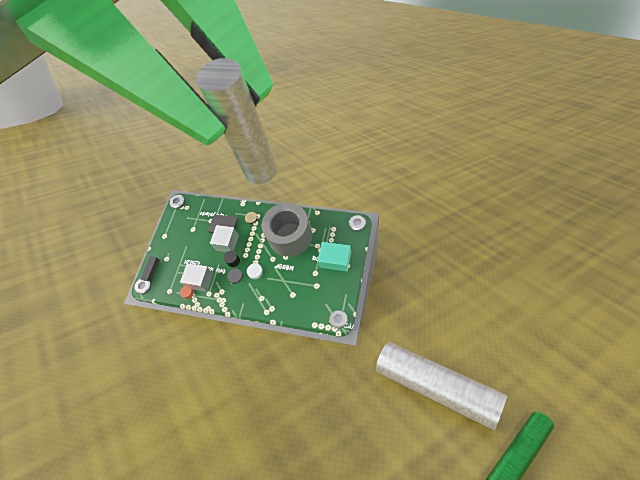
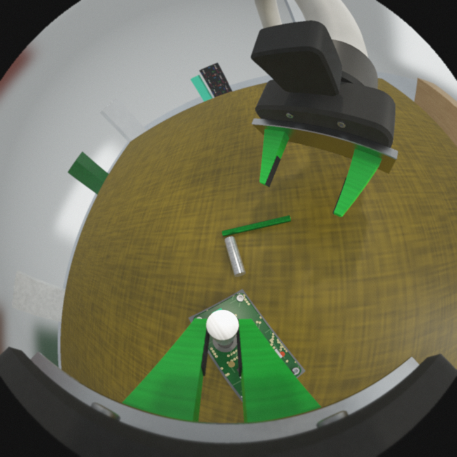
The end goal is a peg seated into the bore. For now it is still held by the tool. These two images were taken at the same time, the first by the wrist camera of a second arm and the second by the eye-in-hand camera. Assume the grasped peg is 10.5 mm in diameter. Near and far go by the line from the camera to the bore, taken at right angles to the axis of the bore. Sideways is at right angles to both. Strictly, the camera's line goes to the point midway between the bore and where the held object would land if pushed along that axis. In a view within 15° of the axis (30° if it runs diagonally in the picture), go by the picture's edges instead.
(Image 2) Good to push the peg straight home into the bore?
Yes. It's lined up and straight, so guide it straight in.
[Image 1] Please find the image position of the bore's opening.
[284, 222]
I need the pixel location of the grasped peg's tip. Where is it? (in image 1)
[261, 170]
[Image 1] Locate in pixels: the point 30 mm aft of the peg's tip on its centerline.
[228, 97]
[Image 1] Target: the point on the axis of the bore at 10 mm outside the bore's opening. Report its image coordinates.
[278, 209]
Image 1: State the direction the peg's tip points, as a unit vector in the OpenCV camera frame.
[0.14, 0.44, 0.88]
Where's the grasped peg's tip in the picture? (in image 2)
[224, 336]
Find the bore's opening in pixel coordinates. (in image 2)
[225, 340]
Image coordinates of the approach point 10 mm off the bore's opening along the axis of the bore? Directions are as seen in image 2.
[224, 339]
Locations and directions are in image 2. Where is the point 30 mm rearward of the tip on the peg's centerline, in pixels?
[222, 328]
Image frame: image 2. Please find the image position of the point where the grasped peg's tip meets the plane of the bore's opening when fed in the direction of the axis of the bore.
[225, 340]
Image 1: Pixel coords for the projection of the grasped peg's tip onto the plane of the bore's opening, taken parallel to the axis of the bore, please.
[284, 222]
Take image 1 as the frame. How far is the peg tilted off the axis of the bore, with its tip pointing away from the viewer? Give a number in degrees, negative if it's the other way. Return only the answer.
0
